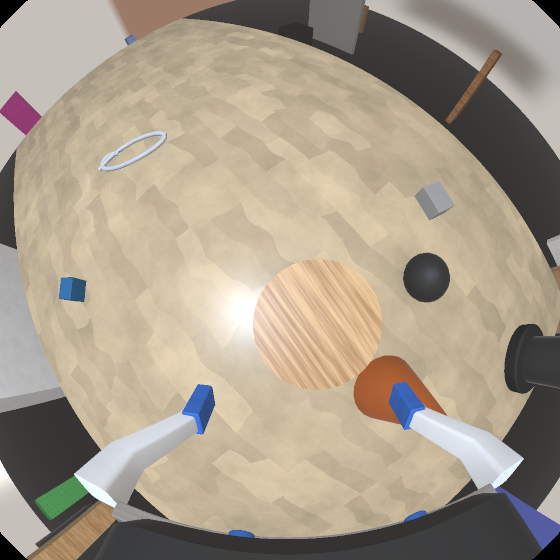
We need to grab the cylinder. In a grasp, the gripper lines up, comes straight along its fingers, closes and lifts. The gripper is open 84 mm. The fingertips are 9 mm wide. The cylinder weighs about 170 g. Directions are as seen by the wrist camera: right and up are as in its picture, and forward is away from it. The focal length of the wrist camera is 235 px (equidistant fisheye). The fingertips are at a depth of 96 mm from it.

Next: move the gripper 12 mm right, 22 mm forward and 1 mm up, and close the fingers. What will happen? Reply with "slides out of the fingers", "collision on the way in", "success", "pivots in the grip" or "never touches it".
slides out of the fingers

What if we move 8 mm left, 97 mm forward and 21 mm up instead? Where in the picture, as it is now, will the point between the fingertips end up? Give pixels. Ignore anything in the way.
[283, 320]

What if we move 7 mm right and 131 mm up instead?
[317, 123]

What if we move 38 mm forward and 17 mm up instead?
[299, 343]

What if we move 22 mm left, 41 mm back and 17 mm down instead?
[247, 493]
